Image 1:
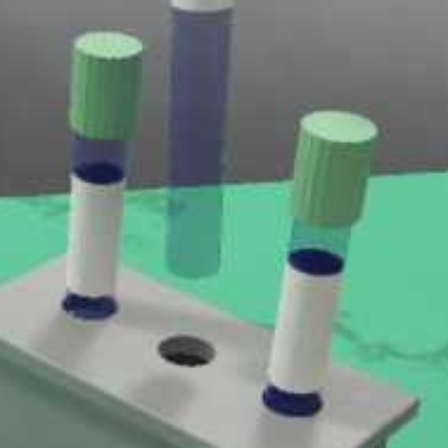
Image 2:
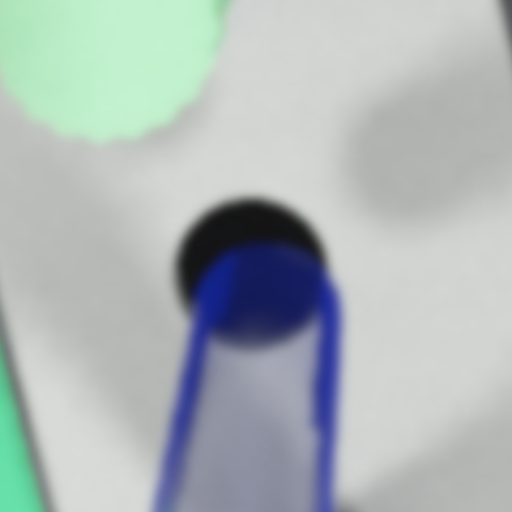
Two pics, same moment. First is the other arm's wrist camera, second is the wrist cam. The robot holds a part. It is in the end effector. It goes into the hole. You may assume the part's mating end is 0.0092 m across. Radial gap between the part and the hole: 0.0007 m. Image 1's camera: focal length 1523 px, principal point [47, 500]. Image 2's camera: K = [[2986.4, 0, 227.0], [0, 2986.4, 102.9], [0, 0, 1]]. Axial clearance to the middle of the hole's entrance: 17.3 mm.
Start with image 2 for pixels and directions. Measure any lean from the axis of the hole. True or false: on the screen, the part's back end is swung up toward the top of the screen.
False

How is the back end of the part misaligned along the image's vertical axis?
Tilted down

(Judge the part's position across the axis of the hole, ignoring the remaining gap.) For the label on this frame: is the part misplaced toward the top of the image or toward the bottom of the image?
Top

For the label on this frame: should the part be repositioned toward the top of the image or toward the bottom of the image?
Bottom
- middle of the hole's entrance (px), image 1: [186, 351]
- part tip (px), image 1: [192, 269]
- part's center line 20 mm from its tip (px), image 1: [196, 155]
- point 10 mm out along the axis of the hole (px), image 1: [192, 302]
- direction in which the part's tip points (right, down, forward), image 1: [0.02, 0.86, 0.51]
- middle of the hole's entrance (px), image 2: [251, 274]
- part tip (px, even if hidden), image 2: [269, 311]
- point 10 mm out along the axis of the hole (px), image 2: [245, 303]
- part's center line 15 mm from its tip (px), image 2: [258, 397]
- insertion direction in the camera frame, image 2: [0.05, -0.13, 0.99]
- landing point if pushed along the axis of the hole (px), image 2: [278, 260]
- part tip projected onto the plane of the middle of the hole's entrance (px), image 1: [182, 356]

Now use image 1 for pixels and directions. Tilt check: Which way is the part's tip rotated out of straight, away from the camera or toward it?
The tip is rotated 6° toward the camera.
